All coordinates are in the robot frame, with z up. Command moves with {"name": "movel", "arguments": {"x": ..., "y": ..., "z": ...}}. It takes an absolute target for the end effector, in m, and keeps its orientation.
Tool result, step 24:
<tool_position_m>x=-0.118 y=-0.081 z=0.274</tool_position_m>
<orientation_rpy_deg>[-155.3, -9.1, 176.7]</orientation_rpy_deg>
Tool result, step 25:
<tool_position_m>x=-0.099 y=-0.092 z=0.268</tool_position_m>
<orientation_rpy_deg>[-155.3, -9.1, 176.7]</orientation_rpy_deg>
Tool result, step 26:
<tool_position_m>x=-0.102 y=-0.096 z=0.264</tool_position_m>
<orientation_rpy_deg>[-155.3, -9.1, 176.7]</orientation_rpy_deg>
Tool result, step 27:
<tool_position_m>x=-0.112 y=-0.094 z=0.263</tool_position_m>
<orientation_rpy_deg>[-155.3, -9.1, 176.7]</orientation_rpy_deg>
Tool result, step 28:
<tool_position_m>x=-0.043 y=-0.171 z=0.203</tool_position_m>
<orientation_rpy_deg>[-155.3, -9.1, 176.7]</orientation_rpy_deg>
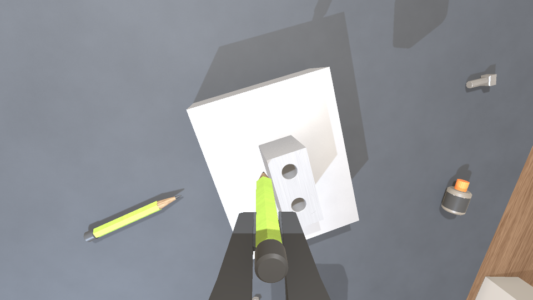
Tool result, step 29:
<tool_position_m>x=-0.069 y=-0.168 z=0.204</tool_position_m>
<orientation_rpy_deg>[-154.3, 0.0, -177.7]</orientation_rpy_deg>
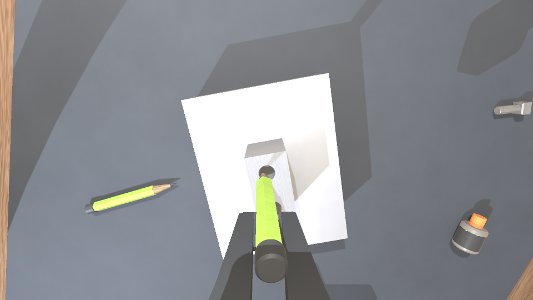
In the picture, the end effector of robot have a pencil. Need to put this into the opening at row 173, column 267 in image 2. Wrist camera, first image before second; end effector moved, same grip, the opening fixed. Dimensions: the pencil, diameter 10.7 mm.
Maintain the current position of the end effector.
{"name": "movel", "arguments": {"x": -0.069, "y": -0.168, "z": 0.204}}
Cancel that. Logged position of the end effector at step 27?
x=-0.112 y=-0.094 z=0.263
